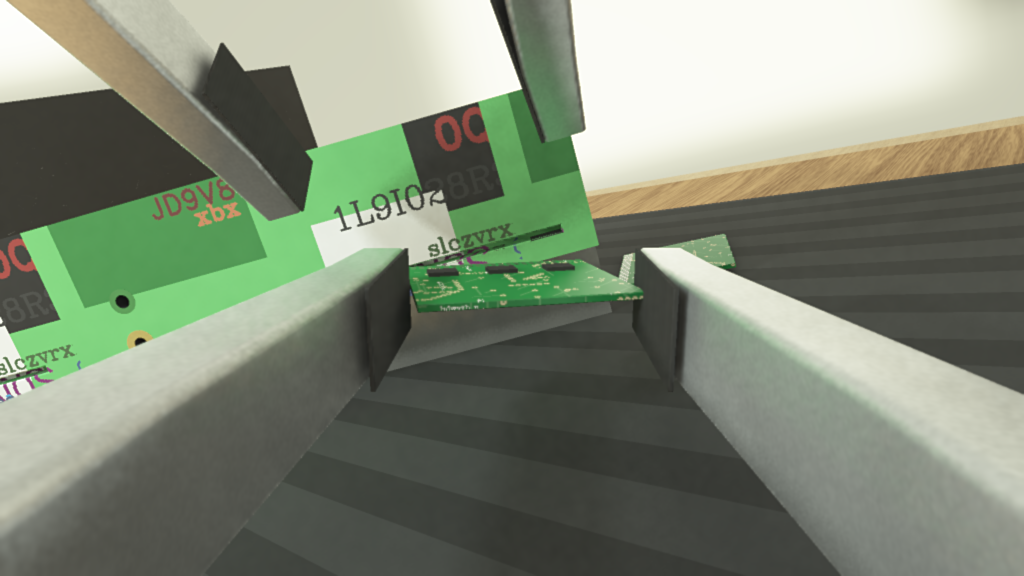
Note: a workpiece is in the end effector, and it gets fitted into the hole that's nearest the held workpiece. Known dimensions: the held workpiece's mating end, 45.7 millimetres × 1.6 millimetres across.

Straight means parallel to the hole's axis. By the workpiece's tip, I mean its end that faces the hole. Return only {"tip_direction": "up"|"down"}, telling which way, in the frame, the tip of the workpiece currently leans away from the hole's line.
{"tip_direction": "down"}
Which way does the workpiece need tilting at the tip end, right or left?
Right
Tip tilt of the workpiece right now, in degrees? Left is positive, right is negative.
+13°
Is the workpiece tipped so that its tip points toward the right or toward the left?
Its tip points toward the left.
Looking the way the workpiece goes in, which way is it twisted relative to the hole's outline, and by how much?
Clockwise, 15°
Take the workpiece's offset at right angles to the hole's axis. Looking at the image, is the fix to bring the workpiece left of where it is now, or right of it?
The fix is to bring it left.
